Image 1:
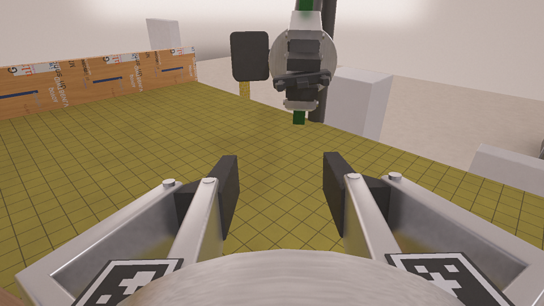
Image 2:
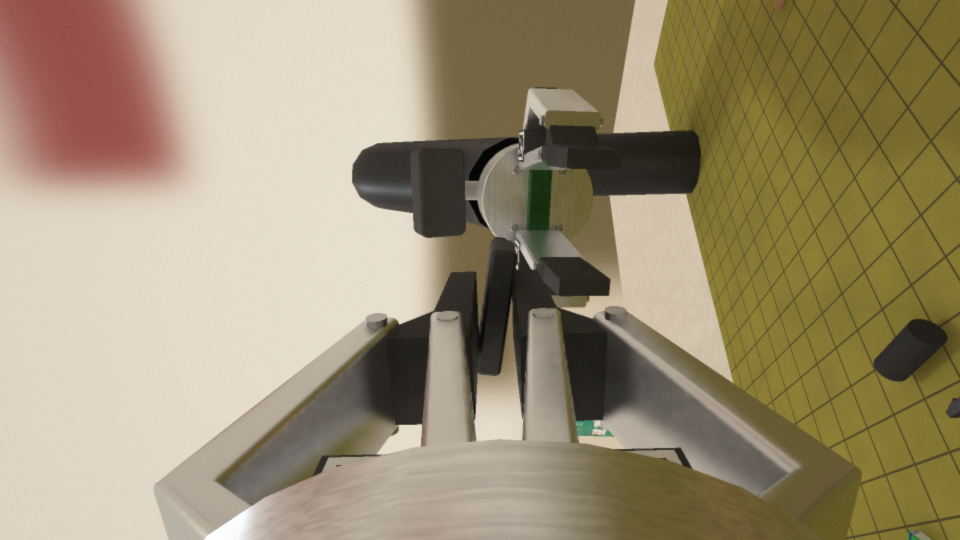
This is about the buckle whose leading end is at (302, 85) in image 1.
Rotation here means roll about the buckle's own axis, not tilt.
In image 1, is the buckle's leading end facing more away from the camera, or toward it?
toward

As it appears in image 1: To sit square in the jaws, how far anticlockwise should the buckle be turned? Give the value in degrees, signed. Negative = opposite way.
-9
